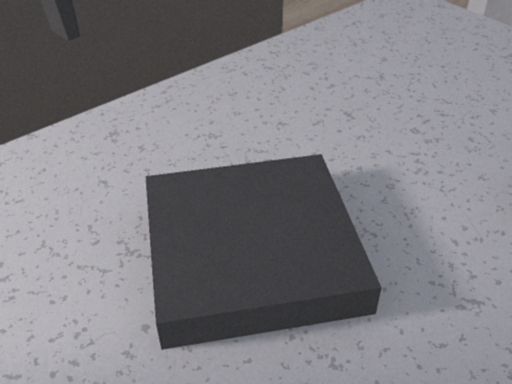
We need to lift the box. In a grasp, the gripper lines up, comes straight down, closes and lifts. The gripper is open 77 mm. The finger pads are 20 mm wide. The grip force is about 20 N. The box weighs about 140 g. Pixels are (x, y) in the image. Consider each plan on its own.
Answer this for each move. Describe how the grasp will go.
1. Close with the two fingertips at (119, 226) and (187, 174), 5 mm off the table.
It slips out as the fingers close.
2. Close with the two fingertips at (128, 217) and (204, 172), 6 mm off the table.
It slips out as the fingers close.
